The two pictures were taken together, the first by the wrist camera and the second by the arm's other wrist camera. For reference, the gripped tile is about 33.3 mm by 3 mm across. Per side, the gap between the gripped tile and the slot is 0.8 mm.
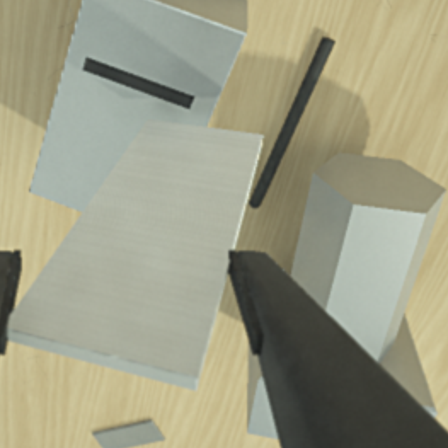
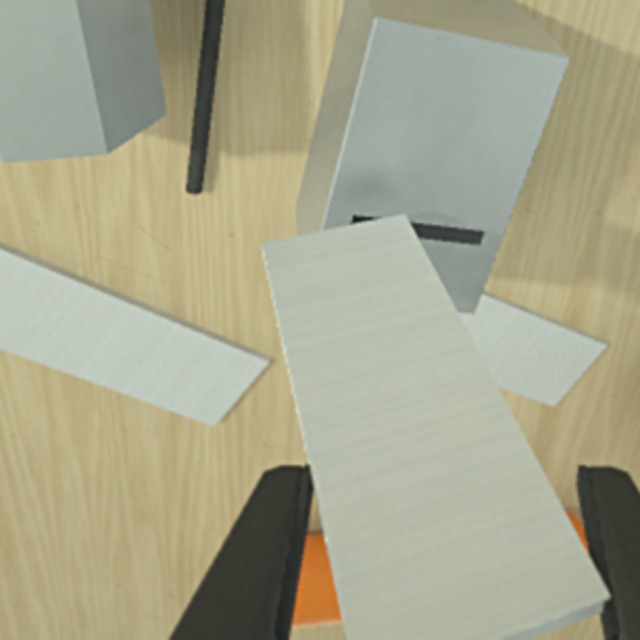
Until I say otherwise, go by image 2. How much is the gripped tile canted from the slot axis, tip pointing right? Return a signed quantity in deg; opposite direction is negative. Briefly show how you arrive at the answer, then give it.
Tip at (335, 232)
50 mm back along its center line: (396, 395)
If it were straight, that would be at (361, 402)
The difference has a component of 35.7 px right
At about 5.89 px/mm, that's 35.7 / 5.89 = 6.1 mm
Its back end leans asin(6.1 / 50) = 7° that way, so its tip points left
So: -7
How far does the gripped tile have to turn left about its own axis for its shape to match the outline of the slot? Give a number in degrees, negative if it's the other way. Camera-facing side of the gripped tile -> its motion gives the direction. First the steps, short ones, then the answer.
Across its tip, its midline runs from (261, 247) to (404, 218)
Matched to the slot, that would run from (262, 229) to (402, 236)
So it's rolled about 17° left
So: -17
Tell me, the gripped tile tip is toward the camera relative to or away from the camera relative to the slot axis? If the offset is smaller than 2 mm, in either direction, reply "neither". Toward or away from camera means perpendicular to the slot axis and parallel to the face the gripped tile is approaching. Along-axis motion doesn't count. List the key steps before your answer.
Image 2: tip at (335, 232), slot at (418, 230)
Image 1: tip at (203, 131), slot at (137, 83)
Let g be the gap along the axis, d the offset away from image 2's camera, and s the offset to the right in image 2
s ≈ -19.5 mm
In image 2 it looks -5.5 mm out along the axis: 0.6 g + 0.8 d + 0.07 s = -5.5
In image 1 it looks 4.4 mm out along the axis: 0.38 g - 0.8 d + 0.47 s = 4.4
Solving: g = 9.6 mm, d = -12.4 mm
So: toward
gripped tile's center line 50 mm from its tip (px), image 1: (160, 221)
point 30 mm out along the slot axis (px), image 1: (119, 123)
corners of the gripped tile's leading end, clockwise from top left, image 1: (148, 118), (263, 134), (261, 144), (147, 127)
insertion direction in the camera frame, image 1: [0.21, -0.45, 0.87]
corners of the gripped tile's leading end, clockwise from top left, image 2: (261, 242), (404, 213), (404, 223), (262, 253)
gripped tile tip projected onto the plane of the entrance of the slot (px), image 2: (331, 209)
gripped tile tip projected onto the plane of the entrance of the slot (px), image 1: (205, 118)
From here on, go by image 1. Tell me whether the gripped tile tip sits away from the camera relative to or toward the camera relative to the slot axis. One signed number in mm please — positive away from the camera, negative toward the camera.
+4.6
